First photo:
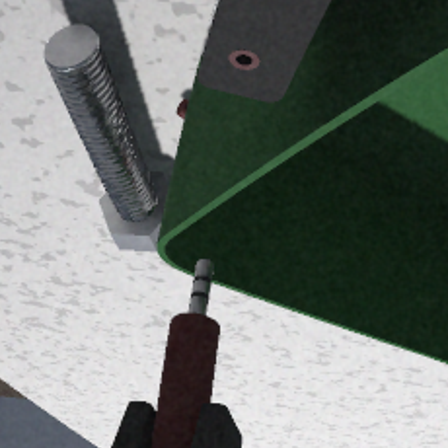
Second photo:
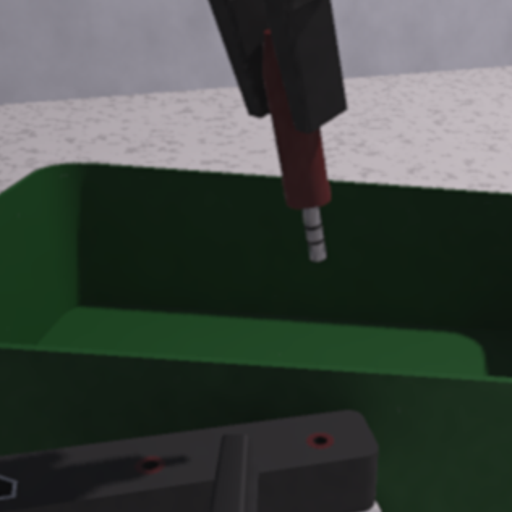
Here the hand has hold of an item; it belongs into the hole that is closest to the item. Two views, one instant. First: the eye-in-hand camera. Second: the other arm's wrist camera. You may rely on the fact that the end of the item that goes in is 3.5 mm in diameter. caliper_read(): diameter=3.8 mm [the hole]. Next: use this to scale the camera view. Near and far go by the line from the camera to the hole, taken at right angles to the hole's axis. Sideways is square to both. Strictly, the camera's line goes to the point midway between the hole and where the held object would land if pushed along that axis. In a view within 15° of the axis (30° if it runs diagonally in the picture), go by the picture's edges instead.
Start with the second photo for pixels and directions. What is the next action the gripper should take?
Tilt the item's tail end 9.1° right and 3.8° away from the camera, pivoting on its leading end. Move the item 1.0 mm right. Then push it straight in.
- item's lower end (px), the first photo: (205, 262)
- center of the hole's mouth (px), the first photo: (244, 59)
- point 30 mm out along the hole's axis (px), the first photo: (219, 176)
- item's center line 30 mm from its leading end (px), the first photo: (183, 406)
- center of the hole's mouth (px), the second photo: (320, 440)
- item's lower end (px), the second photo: (318, 259)
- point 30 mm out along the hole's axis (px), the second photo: (321, 336)
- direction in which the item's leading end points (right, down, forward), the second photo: [0.08, 0.82, 0.57]
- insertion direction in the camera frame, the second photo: [-0.07, 0.86, 0.50]
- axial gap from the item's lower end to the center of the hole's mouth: 49.5 mm
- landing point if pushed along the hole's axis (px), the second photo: (316, 440)
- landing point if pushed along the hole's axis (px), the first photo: (246, 57)
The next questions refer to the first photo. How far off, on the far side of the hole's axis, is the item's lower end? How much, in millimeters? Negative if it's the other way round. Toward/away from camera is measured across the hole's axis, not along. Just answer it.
-1.0
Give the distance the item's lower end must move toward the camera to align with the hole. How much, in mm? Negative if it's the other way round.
-1.0
